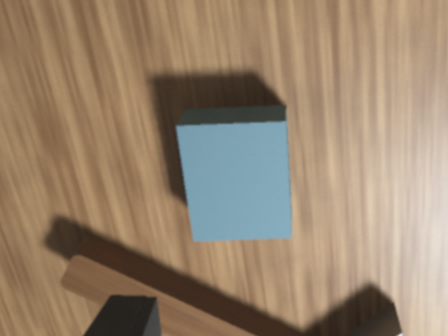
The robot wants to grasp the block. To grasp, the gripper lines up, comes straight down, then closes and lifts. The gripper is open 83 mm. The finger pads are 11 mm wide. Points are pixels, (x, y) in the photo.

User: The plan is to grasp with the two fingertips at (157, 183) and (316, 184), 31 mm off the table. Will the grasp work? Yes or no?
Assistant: No
